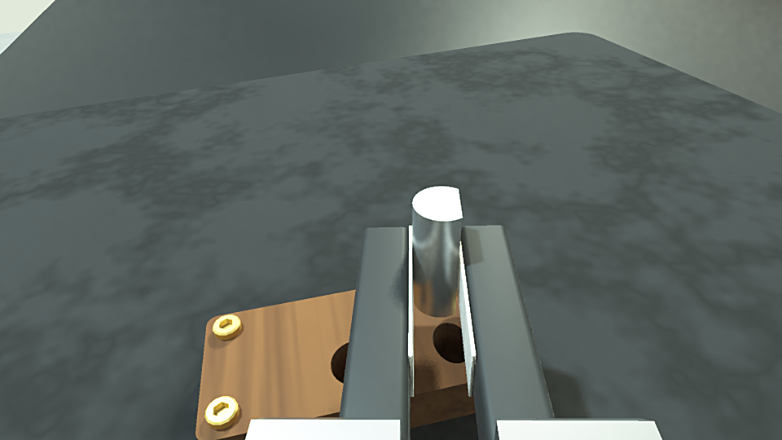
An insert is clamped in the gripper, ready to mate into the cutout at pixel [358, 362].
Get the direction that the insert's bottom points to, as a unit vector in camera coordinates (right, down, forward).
[0.03, 0.81, 0.59]
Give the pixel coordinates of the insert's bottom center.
(438, 298)
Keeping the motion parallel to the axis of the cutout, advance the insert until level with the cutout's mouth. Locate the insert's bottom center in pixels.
(438, 327)
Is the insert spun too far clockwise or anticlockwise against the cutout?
clockwise
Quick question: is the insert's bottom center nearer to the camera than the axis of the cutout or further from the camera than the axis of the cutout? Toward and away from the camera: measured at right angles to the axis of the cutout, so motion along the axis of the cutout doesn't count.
further
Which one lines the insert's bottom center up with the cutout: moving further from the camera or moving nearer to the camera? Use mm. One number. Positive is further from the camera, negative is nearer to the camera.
-9
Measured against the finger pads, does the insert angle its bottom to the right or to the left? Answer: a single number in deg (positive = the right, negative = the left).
-1
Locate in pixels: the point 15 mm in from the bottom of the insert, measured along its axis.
(440, 249)
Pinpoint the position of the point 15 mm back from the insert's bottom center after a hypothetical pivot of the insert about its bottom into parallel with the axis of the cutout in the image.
(439, 249)
